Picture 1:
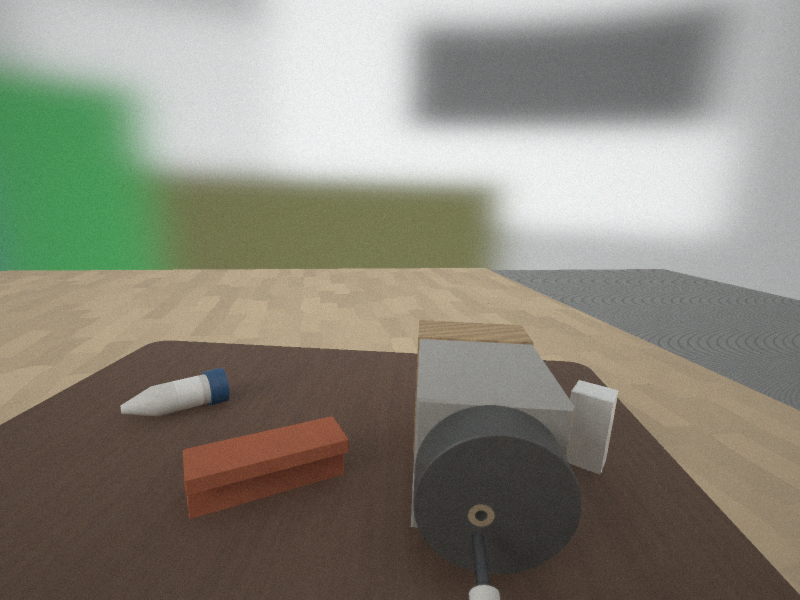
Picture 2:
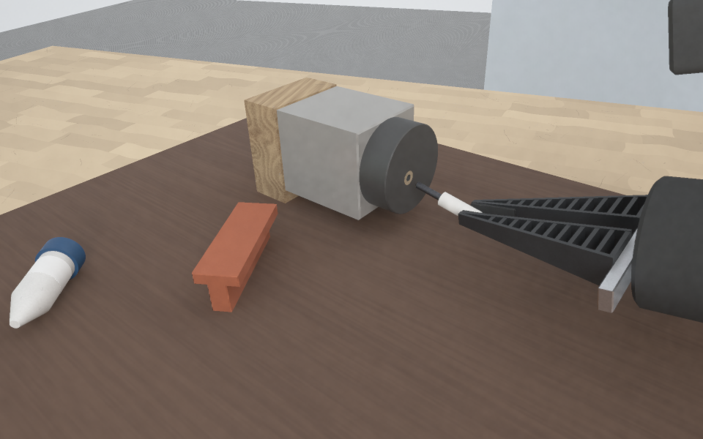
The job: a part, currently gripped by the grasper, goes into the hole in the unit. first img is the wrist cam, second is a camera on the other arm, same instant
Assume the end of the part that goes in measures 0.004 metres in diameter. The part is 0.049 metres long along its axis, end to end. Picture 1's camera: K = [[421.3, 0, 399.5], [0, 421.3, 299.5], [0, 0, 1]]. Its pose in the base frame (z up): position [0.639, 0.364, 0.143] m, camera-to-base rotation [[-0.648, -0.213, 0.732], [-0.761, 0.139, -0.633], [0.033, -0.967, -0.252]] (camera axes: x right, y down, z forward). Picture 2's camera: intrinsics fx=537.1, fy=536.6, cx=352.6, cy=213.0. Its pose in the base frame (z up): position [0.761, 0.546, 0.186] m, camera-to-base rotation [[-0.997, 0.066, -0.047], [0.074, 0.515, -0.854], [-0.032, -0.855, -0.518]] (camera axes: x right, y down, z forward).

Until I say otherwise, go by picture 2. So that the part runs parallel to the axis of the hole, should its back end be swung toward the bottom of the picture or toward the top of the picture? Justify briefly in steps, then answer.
Tip at (416, 184)
30 mm back along its center line: (459, 208)
If it were straight, that would be at (461, 199)
The difference has a component of 9.2 px toward the bottom of the picture
At about 1.77 px/mm, that's 9.2 / 1.77 = 5.2 mm
Its back end leans asin(5.2 / 30) = 10° that way, so its tip points toward the top of the picture
So: Up
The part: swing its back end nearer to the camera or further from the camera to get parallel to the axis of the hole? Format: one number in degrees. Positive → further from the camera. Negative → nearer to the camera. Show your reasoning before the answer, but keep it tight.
If it were straight, the part would be seen about 61° from end-on
It's seen about 69° from end-on
Its back end leans 69 - 61 = 8° further from the camera, so its tip points nearer to the camera
So: -8
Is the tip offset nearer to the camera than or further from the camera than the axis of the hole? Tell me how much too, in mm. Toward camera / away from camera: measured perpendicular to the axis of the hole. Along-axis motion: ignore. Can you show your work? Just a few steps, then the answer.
Picture 2: tip at (416, 184), hole at (408, 177)
Picture 1: tip at (477, 534), hole at (481, 515)
Let g be the gap along the axis, d the offset away from picture 2's camera, and s the offset downward in picture 2
s ≈ 2.1 mm
In picture 2 it looks 5.8 mm out along the axis: 0.87 g + 0.5 d = 5.8
In picture 1 it looks -2.2 mm across the axis (right is positive): 0.71 d - 0.7 s = -2.2
Solving: g = 7.3 mm, d = -1.0 mm
So: 1.0 mm nearer
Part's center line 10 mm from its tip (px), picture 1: (481, 565)
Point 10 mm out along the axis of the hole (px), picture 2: (422, 182)
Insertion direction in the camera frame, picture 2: [-0.77, -0.31, 0.56]
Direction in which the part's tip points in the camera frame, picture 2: [-0.76, -0.48, 0.43]
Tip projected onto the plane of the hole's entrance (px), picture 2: (406, 180)
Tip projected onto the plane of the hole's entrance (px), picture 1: (475, 518)
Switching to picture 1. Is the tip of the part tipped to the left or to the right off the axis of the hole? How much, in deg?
2° right
